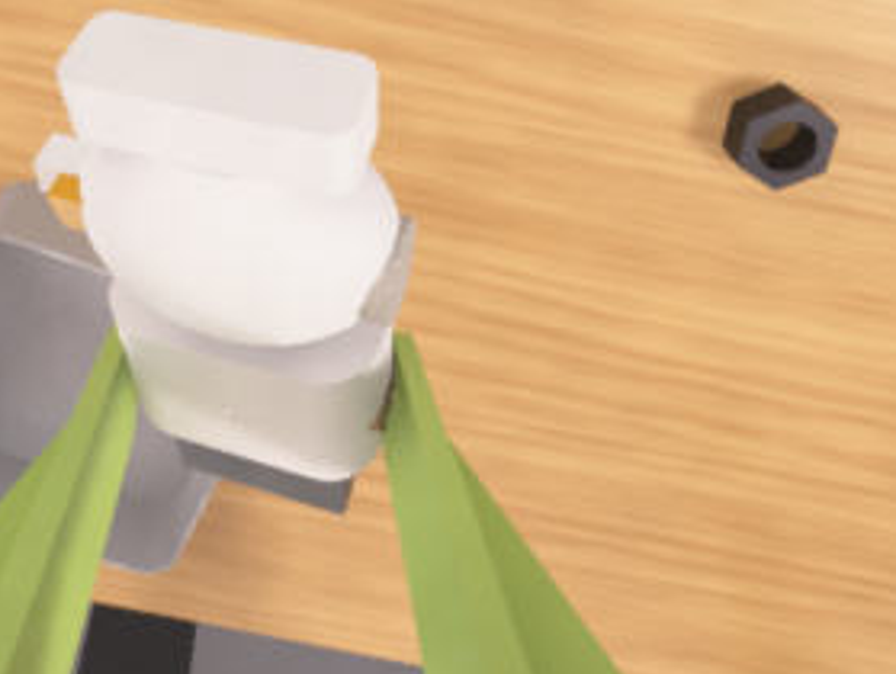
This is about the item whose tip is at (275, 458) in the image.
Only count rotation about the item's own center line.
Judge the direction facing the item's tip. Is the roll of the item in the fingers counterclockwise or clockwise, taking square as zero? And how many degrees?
18° counterclockwise
